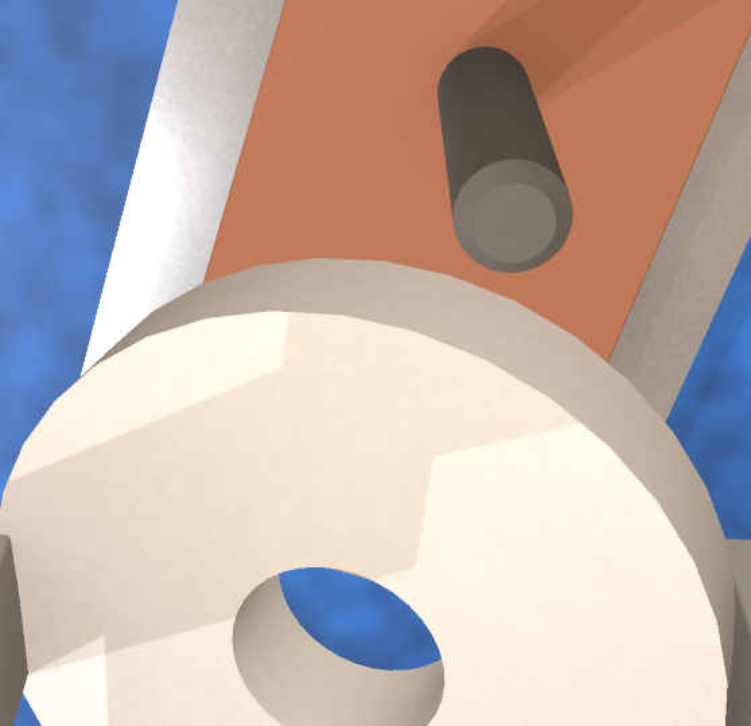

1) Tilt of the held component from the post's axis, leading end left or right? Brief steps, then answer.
Leading end at (375, 585)
10 mm back along its center line: (324, 685)
If it were straight, that would be at (374, 688)
The difference has a component of 49.1 px left
At about 18.15 px/mm, that's 49.1 / 18.15 = 2.7 mm
Its tail end leans asin(2.7 / 10) = 16° that way, so its leading end points right
Answer: Right
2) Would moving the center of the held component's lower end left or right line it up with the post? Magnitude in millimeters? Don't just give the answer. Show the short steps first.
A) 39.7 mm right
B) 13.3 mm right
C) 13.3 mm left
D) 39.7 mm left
Leading end at (375, 585), post at (514, 223)
Gap along the axis ≈ 61.0 mm
Pushed straight on, it lands at (378, 235)
Its miss has a component of 136.0 px left
Scale that way ≈ 10.2 px/mm
Offset = 136.0 / 10.2 = 13.3 mm
Answer: B
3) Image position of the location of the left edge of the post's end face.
(472, 228)
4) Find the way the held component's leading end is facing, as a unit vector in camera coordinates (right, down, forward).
[0.28, -0.42, 0.86]
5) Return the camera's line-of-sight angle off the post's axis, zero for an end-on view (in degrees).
21
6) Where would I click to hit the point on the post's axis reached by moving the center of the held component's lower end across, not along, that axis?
(595, 569)
